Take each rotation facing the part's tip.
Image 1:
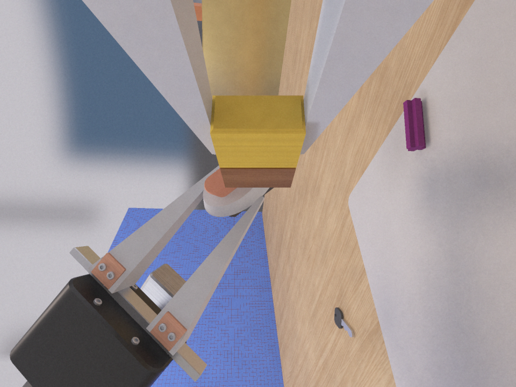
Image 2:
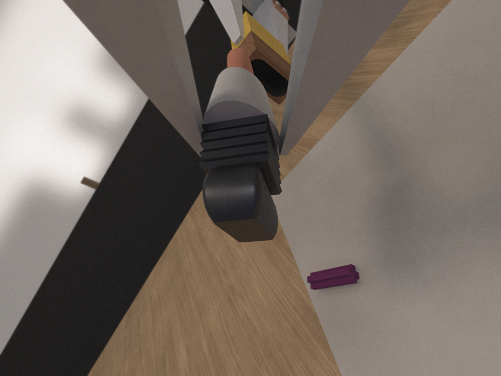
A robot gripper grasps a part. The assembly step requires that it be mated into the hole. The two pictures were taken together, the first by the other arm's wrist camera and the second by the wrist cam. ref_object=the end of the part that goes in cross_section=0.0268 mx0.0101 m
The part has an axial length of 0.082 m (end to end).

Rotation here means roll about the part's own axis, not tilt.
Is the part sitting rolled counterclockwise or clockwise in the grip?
Clockwise
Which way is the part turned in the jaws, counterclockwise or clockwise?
Clockwise
